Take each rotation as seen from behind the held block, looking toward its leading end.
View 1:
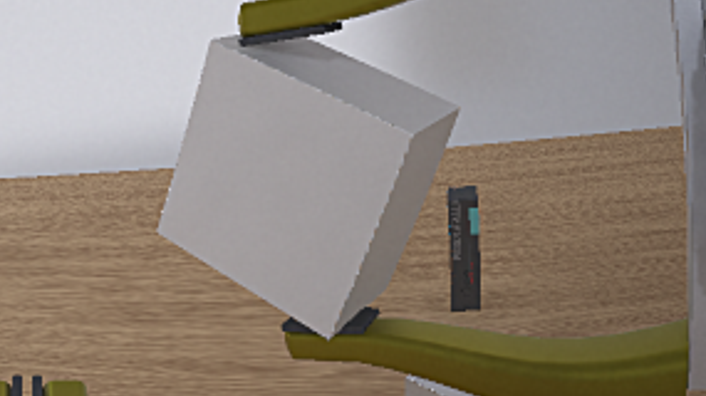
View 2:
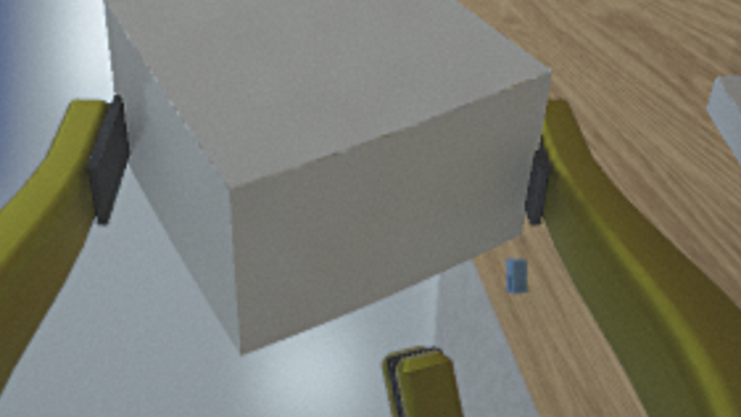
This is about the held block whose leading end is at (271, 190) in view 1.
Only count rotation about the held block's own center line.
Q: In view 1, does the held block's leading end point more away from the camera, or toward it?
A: Toward
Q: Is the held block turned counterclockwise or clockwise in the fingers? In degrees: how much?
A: 29° counterclockwise
